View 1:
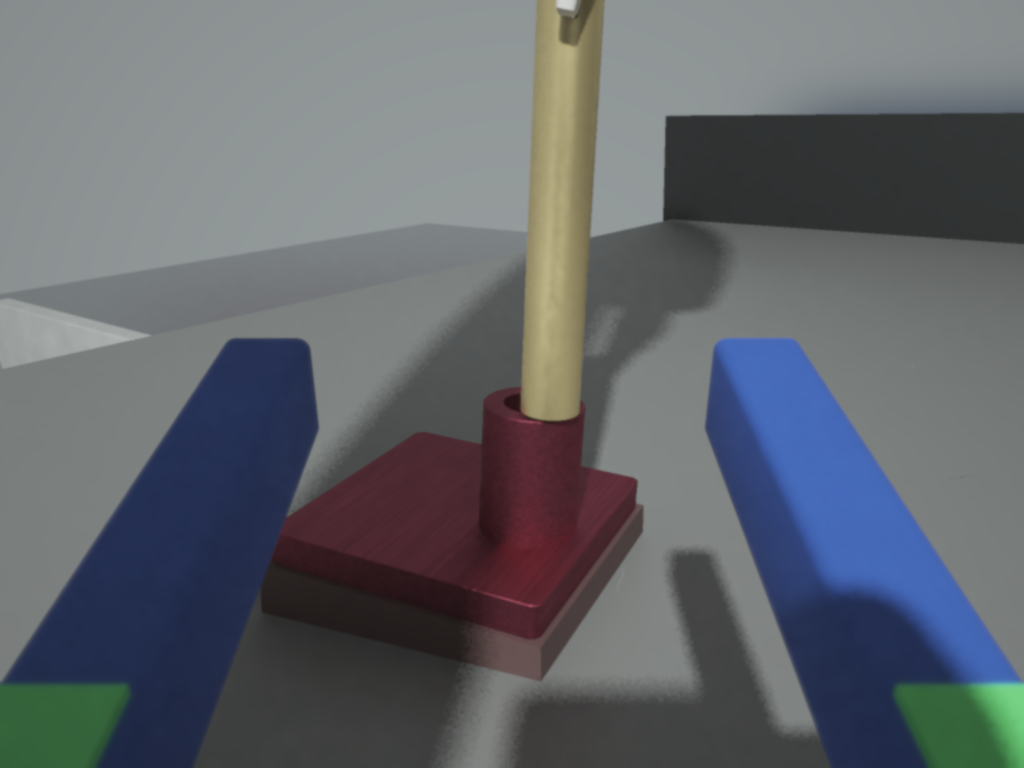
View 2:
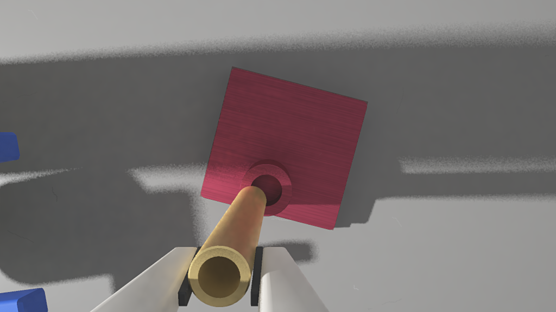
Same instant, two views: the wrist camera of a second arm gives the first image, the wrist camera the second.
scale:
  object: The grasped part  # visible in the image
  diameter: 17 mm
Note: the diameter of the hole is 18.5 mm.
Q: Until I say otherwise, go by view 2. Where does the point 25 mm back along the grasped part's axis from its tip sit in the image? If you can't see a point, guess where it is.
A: (248, 208)

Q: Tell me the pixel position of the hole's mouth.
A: (266, 190)

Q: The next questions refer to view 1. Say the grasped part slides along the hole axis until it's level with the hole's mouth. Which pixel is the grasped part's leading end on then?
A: (549, 414)

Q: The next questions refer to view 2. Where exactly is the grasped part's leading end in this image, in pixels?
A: (251, 200)

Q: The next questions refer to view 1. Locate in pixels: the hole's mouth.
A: (534, 403)

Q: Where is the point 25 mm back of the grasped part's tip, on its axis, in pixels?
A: (554, 326)

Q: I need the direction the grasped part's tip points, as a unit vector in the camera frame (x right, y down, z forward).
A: [-0.03, 0.94, 0.33]

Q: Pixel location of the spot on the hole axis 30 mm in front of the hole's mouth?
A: (539, 305)

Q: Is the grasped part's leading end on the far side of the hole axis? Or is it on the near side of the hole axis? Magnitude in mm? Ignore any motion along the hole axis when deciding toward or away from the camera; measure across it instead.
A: Near side, 9 mm

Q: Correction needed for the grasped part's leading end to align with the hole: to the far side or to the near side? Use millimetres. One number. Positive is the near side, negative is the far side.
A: -9

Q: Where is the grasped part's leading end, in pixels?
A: (549, 409)

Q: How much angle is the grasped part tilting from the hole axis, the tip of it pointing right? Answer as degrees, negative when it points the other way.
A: 1

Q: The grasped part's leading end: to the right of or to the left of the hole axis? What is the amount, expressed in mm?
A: Right, 5 mm

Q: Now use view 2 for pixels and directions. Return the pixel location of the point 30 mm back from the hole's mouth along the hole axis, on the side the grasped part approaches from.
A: (264, 198)

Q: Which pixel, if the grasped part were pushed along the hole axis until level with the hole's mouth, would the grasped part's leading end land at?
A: (251, 200)
